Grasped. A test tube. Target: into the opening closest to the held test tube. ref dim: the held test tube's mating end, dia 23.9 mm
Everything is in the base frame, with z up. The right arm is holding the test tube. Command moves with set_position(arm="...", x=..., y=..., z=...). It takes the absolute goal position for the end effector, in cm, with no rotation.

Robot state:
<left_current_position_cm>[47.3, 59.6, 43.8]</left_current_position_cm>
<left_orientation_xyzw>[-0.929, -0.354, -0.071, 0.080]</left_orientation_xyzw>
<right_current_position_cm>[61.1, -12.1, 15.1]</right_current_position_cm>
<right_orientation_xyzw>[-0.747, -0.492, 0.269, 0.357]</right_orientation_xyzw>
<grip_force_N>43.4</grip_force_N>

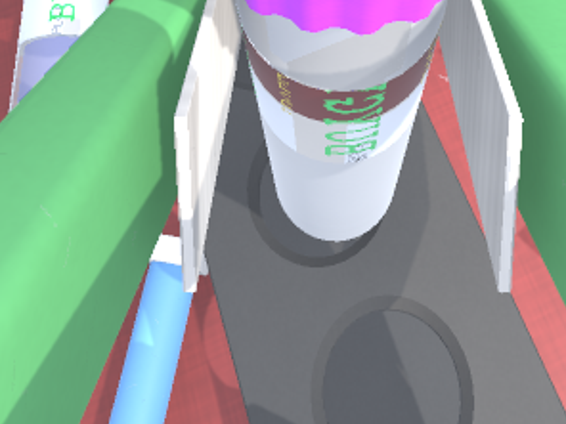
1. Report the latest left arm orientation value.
[-0.929, -0.354, -0.071, 0.080]

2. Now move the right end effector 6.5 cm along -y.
set_position(arm="right", x=61.1, y=-18.6, z=15.1)
